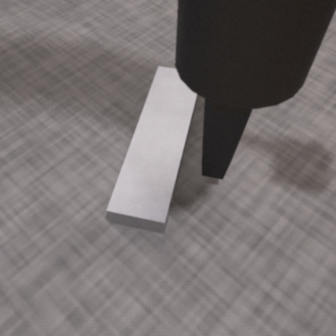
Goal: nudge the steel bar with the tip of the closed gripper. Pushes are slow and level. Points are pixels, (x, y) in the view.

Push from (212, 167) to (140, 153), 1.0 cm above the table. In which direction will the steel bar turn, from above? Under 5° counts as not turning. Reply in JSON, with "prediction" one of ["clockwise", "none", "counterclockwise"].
{"prediction": "clockwise"}
